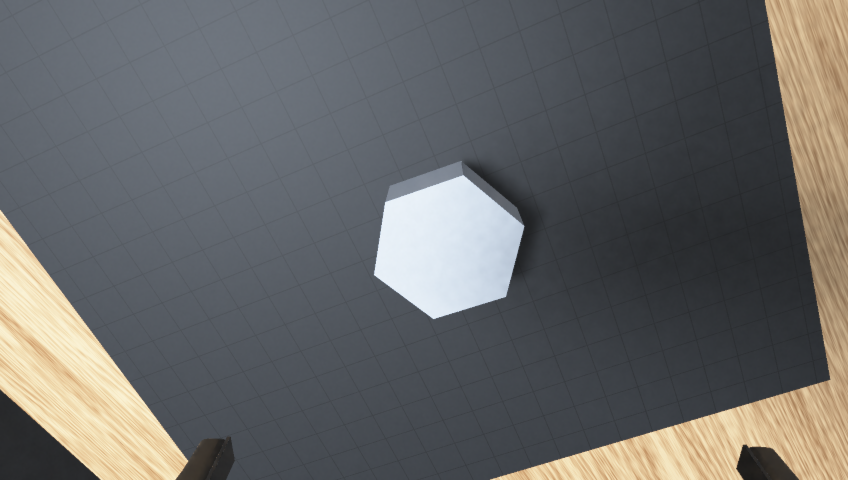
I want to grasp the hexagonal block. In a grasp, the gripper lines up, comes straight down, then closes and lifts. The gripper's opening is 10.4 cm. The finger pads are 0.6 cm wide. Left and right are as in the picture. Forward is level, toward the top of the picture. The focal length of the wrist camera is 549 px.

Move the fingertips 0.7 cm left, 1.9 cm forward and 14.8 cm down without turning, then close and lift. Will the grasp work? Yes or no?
No

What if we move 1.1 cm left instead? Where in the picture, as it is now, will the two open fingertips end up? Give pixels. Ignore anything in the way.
[180, 447] and [684, 455]
